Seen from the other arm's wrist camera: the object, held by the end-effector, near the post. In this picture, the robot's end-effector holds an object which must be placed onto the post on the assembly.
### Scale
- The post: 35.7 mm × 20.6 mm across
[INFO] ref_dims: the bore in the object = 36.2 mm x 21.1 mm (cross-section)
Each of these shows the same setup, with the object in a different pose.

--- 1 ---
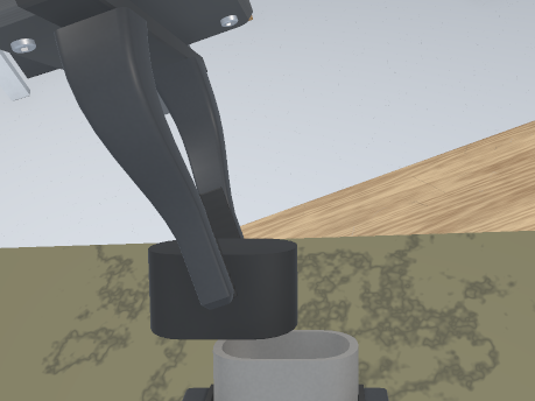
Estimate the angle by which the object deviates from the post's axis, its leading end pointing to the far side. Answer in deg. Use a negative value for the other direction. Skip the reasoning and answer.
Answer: 0

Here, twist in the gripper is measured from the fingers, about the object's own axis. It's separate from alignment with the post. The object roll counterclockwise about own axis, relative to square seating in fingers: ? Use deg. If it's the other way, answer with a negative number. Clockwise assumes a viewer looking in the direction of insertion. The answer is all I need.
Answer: 0

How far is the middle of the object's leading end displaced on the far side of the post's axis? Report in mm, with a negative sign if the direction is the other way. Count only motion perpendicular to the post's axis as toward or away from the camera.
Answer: 15

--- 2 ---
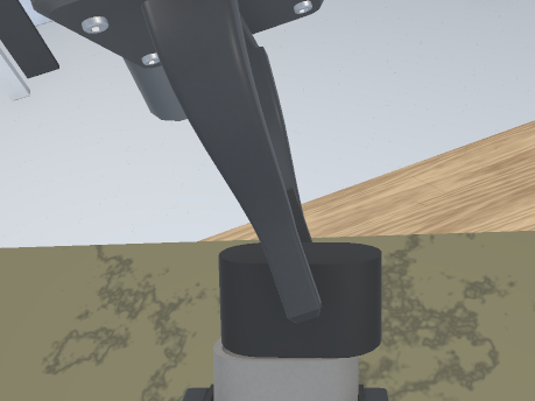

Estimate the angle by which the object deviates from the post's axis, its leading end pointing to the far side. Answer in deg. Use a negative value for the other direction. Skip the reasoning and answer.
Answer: 1

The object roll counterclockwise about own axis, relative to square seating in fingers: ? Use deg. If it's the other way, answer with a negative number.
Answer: -3

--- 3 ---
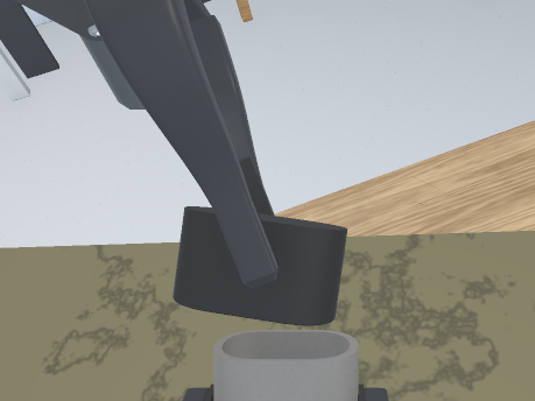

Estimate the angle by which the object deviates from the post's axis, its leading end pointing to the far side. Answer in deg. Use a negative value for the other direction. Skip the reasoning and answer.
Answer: -4

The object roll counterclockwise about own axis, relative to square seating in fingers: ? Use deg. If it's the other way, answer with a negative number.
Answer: -7

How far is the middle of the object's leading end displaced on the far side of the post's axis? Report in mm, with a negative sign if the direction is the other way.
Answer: -1

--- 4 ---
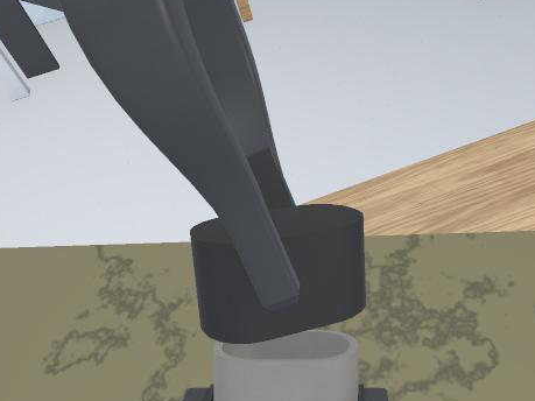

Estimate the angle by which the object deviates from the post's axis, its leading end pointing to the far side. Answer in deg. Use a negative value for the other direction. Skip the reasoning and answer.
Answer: 8

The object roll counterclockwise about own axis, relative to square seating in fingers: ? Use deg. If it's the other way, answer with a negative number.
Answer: 25

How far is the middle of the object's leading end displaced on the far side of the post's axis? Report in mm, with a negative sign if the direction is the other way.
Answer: -6
